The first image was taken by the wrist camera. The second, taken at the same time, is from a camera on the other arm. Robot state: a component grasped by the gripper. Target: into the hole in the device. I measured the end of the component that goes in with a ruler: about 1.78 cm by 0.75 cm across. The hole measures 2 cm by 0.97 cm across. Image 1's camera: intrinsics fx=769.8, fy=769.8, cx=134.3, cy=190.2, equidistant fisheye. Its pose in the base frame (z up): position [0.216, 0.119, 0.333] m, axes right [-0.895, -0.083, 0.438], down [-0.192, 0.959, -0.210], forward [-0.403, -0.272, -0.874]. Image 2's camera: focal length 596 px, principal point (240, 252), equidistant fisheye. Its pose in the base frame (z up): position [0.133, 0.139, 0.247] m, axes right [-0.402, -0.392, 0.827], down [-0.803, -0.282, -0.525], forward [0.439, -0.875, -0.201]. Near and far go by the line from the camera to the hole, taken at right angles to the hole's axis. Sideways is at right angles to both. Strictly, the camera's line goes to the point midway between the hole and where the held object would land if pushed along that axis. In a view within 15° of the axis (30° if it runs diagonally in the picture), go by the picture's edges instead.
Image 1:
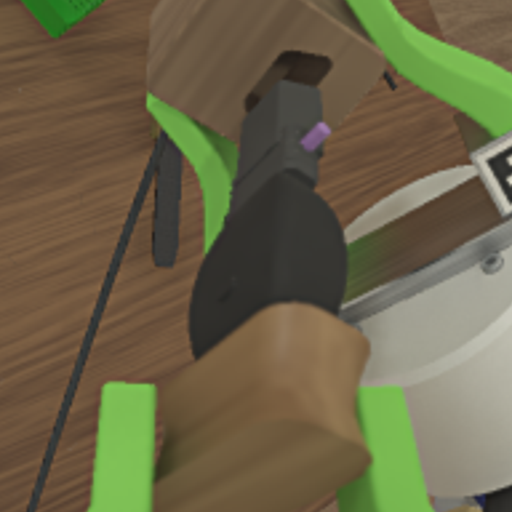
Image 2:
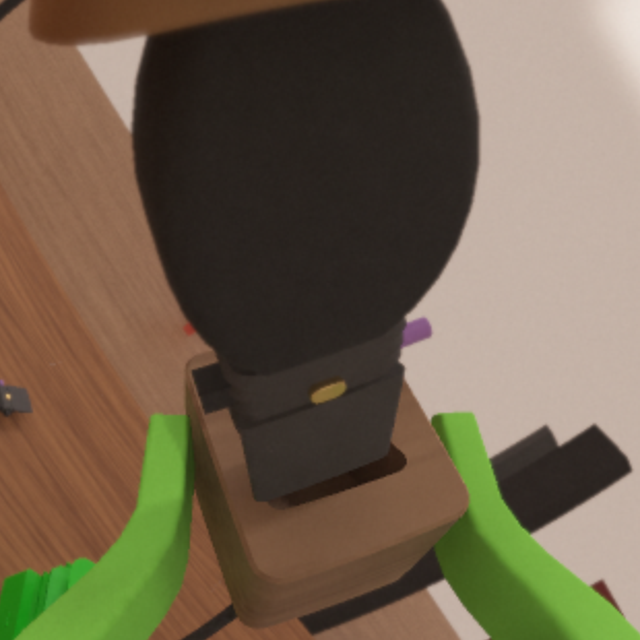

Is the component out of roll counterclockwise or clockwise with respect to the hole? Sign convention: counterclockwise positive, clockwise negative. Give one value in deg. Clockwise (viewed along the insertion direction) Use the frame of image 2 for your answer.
0
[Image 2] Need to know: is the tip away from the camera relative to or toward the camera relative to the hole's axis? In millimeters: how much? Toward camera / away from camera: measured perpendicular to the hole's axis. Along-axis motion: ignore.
Toward, 2.2 mm
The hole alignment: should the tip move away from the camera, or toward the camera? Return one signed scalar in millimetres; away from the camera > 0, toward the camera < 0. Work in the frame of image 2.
2.2
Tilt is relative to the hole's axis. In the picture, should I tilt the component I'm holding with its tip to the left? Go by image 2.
Yes
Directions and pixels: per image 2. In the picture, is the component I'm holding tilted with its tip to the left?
No
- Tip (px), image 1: (276, 110)
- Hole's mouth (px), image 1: (283, 89)
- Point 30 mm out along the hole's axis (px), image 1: (305, 183)
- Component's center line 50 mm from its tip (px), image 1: (262, 325)
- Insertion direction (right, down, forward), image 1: [0.05, -0.58, 0.81]
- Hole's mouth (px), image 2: (330, 459)
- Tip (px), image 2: (313, 457)
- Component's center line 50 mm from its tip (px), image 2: (303, 87)
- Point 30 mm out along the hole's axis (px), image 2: (386, 310)
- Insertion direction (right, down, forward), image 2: [-0.06, 0.73, 0.68]
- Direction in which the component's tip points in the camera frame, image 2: [0.10, 0.73, 0.68]
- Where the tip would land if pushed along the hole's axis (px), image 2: (309, 467)
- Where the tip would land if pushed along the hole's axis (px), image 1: (274, 102)
